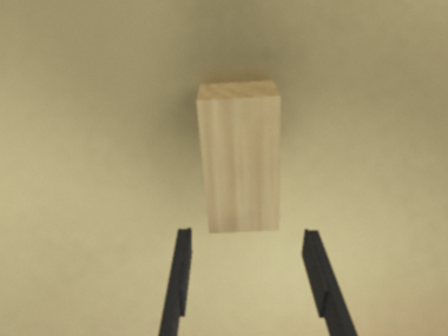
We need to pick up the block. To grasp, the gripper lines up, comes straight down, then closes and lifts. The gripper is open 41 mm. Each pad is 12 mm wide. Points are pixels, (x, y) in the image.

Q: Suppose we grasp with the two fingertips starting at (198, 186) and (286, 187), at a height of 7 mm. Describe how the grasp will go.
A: It's held firmly, and lifts cleanly.
